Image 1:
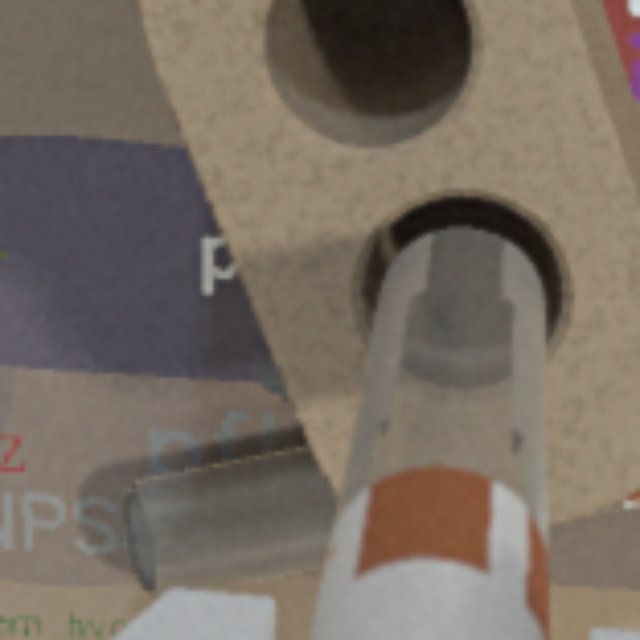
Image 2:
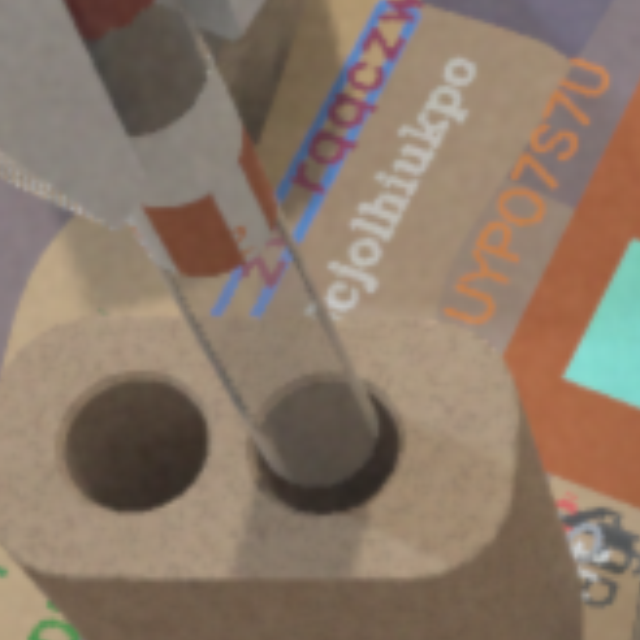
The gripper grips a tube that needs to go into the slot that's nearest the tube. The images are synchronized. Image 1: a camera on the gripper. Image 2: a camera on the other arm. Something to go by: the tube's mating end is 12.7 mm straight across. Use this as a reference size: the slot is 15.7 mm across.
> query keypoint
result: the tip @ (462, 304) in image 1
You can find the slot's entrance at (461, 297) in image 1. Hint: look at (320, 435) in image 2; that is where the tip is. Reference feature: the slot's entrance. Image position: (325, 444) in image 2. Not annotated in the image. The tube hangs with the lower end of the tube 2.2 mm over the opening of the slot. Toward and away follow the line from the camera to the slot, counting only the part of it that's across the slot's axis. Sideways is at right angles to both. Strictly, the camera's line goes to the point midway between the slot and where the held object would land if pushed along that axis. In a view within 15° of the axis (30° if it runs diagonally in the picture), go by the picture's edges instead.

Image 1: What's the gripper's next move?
It's lined up and straight, so slide it straight in.

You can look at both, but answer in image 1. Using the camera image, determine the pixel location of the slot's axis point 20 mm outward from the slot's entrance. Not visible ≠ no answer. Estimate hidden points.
(453, 382)

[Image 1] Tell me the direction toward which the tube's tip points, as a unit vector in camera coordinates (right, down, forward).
[0.04, -0.39, 0.92]

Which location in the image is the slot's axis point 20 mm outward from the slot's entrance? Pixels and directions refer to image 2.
(285, 366)

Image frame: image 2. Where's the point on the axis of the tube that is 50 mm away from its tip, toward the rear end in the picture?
(206, 215)

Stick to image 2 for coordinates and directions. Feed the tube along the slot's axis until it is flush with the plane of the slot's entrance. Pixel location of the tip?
(325, 443)

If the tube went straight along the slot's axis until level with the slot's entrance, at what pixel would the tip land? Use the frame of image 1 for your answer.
(463, 295)
